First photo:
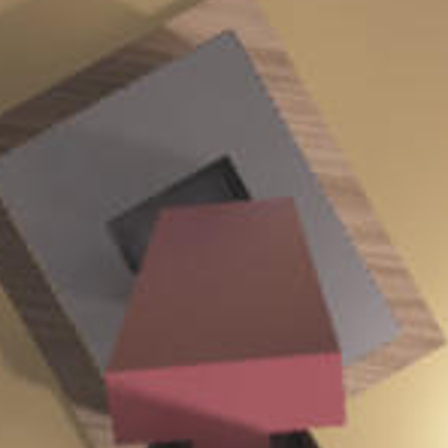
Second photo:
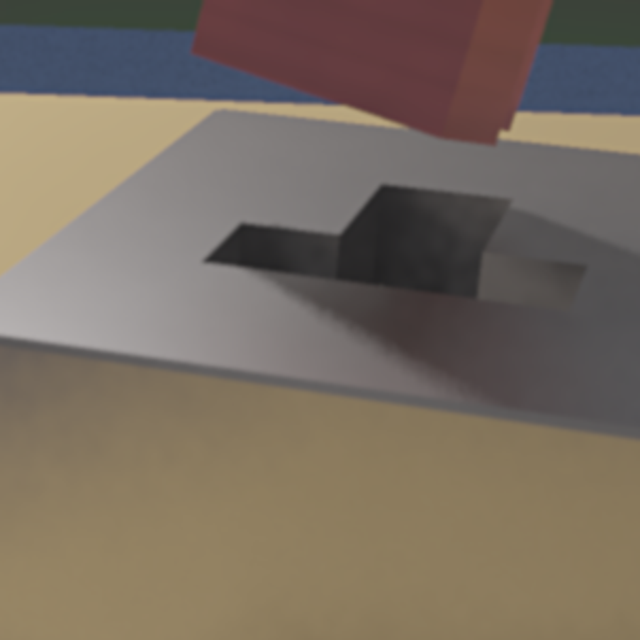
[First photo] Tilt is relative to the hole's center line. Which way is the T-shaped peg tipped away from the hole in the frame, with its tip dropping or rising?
rising

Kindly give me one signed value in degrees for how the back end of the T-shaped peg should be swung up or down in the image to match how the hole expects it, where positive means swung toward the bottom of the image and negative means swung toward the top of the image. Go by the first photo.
-14°

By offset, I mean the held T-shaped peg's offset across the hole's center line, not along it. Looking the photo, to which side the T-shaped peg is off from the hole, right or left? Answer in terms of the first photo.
Right

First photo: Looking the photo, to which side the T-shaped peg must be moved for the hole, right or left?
Left

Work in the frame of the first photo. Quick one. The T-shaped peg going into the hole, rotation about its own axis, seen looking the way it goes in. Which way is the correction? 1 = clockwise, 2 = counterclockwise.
2

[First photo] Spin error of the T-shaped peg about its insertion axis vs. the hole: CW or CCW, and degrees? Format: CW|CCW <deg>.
CW 24

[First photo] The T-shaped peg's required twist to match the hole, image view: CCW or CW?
CCW

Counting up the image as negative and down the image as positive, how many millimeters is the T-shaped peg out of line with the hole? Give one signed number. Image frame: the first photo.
+4.7 mm

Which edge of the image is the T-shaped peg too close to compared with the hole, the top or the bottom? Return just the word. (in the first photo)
bottom

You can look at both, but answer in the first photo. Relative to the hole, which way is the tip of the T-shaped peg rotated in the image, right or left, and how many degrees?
Right, 4 degrees

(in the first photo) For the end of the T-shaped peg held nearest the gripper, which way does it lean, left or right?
left

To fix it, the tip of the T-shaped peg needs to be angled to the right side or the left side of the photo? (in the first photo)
It needs to be angled to the left side.
